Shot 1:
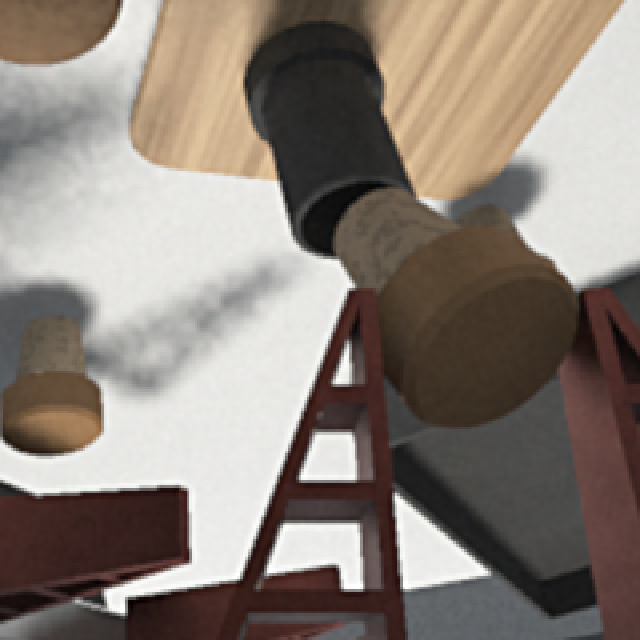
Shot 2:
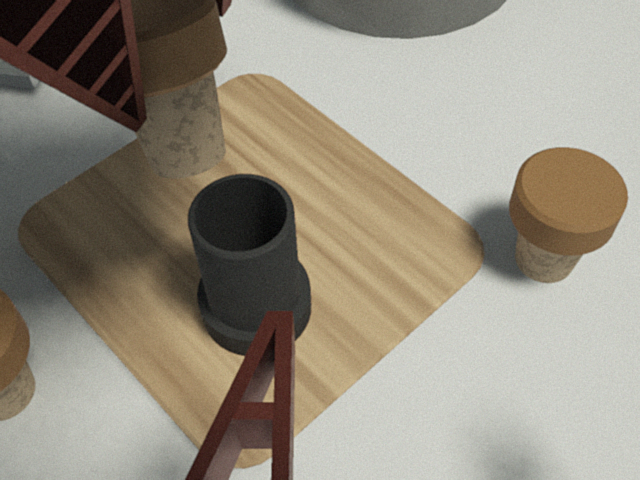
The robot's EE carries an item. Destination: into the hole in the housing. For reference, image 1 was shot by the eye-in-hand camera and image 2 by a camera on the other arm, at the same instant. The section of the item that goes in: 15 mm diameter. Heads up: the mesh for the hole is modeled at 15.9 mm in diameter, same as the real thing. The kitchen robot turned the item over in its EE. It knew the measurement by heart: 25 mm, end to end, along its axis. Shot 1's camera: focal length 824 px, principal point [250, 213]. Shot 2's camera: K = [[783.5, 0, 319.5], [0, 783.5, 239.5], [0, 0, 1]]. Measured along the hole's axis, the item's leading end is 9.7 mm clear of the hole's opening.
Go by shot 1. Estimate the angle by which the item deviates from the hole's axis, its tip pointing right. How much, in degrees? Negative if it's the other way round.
-17

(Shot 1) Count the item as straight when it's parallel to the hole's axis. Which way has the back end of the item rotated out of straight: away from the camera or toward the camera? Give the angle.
Toward the camera, 12°

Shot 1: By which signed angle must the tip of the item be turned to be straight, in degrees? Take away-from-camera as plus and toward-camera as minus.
-12°

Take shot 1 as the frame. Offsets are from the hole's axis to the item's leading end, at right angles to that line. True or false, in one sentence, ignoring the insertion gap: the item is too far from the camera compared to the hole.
False, it is not too far from the camera.

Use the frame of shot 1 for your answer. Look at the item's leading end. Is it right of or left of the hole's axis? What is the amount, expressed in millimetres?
right, 2.5 mm

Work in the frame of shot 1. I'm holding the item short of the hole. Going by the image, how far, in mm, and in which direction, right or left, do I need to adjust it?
2.5 mm, left
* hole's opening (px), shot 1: [355, 220]
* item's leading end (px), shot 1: [379, 232]
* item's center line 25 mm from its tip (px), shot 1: [497, 355]
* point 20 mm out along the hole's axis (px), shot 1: [393, 339]
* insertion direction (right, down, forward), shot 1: [-0.16, -0.74, 0.65]
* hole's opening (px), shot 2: [240, 213]
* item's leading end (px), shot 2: [188, 158]
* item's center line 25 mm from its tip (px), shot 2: [143, 10]
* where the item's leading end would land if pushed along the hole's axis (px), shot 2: [197, 195]
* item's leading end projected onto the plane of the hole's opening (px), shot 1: [360, 177]

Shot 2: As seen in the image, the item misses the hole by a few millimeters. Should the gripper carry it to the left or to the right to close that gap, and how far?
To the right, 6.6 mm
